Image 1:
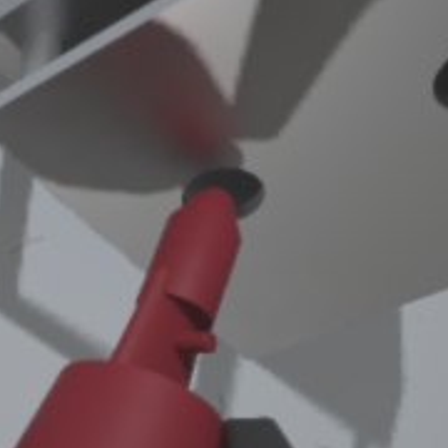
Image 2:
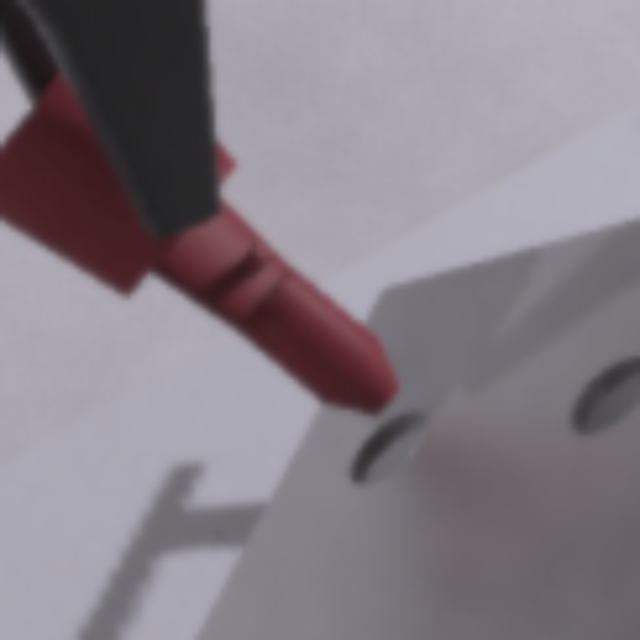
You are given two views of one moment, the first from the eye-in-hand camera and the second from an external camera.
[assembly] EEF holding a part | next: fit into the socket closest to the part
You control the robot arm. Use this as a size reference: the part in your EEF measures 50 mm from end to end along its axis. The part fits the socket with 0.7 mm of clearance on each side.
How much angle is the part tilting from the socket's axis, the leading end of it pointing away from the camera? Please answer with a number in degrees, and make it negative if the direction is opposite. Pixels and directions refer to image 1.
-3

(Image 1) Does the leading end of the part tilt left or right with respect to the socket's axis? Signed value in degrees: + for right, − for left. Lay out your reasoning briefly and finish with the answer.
Leading end at (216, 198)
30 mm back along its center line: (138, 411)
If it were straight, that would be at (240, 412)
The difference has a component of 102.9 px left
At about 9.27 px/mm, that's 102.9 / 9.27 = 11.1 mm
Its tail end leans asin(11.1 / 30) = 22° that way, so its leading end points right
Answer: 22

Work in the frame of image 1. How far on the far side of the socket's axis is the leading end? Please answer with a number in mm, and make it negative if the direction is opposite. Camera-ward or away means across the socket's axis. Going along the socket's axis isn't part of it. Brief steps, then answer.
Image 1: leading end at (216, 198), socket at (223, 196)
Image 2: leading end at (388, 402), socket at (388, 448)
Let g be the gap along the axis, d the offset away from image 1's camera, and s the offset to the right in image 1
s ≈ -0.8 mm
In image 1 it looks 0.0 mm out along the axis: 0.76 g + 0.65 d = 0.0
In image 2 it looks 3.4 mm across the axis (right is positive): -0.97 d + 0.23 s = 3.4
Solving: g = 3.2 mm, d = -3.7 mm
Answer: -3.7
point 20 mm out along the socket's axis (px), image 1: (238, 326)
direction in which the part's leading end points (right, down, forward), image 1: [0.34, -0.84, 0.42]
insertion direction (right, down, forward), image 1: [-0.01, -0.83, 0.56]
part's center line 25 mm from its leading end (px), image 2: (211, 254)
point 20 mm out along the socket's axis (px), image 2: (273, 324)
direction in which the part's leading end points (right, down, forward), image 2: [0.77, 0.63, -0.09]
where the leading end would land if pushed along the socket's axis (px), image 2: (406, 422)
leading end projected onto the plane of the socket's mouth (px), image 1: (214, 178)
